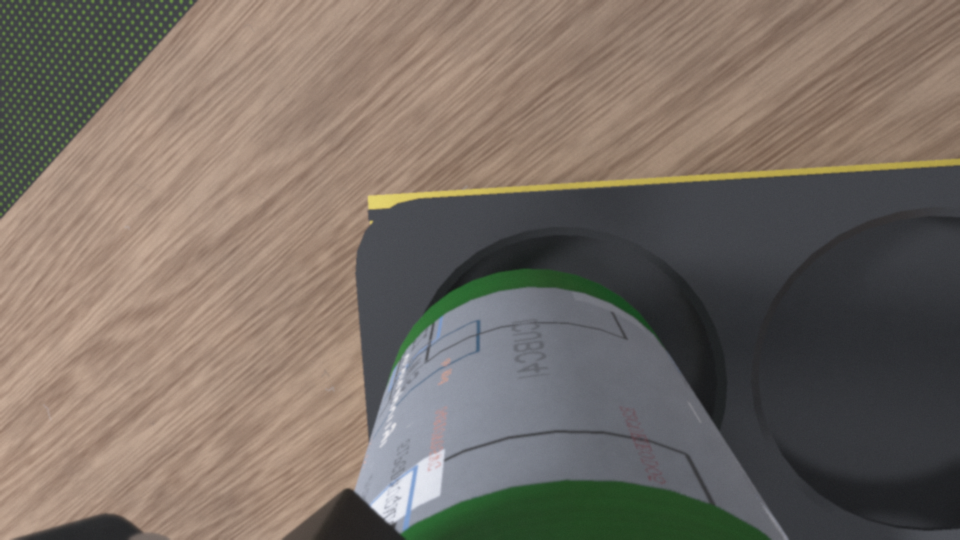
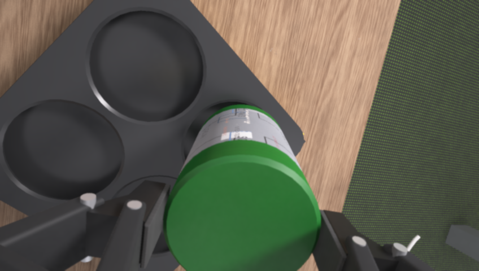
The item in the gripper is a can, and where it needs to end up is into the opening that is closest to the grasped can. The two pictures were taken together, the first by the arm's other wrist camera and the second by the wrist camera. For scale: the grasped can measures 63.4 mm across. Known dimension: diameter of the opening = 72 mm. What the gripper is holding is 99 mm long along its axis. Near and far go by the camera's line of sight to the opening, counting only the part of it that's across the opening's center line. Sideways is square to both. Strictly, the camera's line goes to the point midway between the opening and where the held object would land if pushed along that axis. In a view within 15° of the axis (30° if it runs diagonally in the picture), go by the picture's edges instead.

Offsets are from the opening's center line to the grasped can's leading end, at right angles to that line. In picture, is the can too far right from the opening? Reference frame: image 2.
Yes
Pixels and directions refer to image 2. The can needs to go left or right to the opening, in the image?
Left
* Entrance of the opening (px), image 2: [231, 147]
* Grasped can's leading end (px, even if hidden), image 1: [529, 401]
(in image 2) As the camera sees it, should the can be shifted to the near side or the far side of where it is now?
the far side
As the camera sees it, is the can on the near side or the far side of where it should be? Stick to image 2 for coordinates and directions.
the near side
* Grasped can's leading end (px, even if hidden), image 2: [240, 146]
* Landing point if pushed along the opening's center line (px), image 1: [534, 386]
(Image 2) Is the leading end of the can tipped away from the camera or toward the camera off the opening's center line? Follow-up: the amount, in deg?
Away, 8°
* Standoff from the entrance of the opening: 11.8 mm
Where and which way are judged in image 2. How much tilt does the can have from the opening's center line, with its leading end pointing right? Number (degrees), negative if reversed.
11
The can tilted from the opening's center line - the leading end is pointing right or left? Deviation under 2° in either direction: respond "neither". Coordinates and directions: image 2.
Right
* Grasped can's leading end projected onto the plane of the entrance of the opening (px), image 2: [237, 141]
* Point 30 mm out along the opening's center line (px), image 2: [240, 163]
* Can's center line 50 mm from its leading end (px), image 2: [241, 176]
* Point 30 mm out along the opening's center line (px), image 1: [555, 426]
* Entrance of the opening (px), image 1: [562, 384]
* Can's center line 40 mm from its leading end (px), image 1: [544, 510]
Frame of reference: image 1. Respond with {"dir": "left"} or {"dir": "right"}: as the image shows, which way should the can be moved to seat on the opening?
{"dir": "right"}
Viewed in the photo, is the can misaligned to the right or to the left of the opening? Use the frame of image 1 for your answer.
Left
